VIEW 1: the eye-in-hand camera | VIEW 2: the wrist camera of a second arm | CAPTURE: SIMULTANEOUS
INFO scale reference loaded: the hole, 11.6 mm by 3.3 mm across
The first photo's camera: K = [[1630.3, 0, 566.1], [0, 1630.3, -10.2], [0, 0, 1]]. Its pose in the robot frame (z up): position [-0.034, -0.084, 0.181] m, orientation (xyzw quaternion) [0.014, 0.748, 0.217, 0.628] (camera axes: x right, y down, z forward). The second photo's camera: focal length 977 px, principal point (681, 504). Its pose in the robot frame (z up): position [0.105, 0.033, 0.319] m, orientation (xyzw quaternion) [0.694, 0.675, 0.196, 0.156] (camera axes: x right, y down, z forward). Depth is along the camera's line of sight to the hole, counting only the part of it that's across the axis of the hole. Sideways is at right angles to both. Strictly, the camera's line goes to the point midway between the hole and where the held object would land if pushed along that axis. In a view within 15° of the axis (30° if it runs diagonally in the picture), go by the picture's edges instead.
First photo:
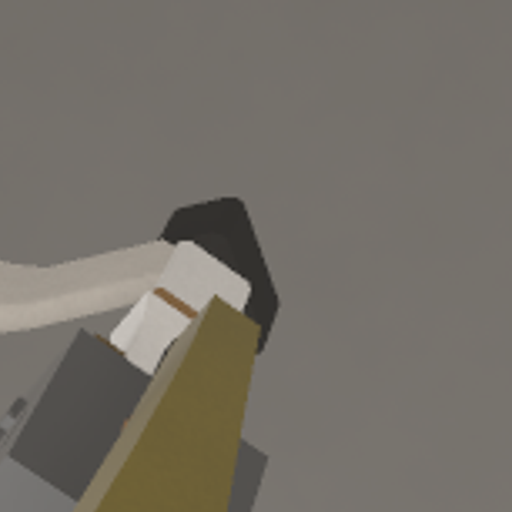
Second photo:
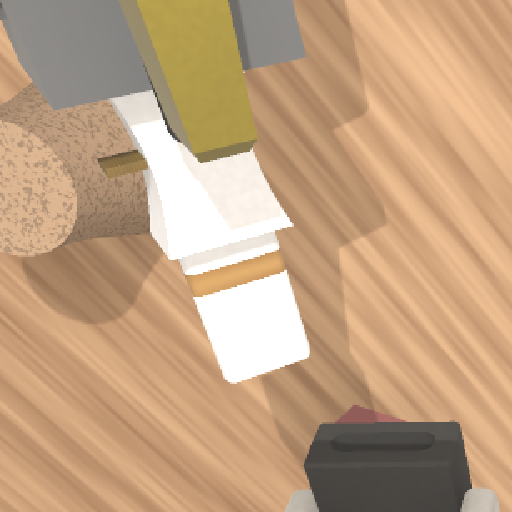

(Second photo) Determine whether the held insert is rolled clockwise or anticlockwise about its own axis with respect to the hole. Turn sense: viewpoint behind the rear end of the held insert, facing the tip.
anticlockwise

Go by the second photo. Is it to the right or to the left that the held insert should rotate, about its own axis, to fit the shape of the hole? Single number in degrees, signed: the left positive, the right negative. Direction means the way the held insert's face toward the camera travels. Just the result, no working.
36

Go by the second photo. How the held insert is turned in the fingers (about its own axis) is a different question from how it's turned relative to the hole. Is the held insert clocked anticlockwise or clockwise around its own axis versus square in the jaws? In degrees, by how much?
0 degrees

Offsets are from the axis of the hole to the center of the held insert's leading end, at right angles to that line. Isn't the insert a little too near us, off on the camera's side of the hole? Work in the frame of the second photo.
No

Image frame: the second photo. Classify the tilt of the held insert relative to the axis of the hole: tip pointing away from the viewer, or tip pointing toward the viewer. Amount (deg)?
0 degrees

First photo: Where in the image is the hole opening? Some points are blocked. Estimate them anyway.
(170, 384)

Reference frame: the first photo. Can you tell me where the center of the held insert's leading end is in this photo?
(214, 266)

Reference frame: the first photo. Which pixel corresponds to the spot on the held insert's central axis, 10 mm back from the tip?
(194, 310)

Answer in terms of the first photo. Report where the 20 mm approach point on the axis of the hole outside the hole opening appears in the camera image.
(125, 485)

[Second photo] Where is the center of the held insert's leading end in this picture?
(269, 366)

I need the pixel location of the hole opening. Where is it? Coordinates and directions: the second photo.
(382, 441)

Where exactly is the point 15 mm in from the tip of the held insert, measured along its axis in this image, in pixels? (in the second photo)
(229, 250)

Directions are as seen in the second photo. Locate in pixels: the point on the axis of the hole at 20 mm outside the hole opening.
(340, 281)

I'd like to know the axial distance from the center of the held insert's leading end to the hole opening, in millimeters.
2

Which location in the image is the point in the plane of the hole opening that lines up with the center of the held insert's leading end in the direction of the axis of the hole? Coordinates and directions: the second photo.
(274, 383)

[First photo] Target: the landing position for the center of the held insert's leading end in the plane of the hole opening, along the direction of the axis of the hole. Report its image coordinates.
(219, 256)

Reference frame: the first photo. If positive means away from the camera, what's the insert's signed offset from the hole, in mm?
-19 mm
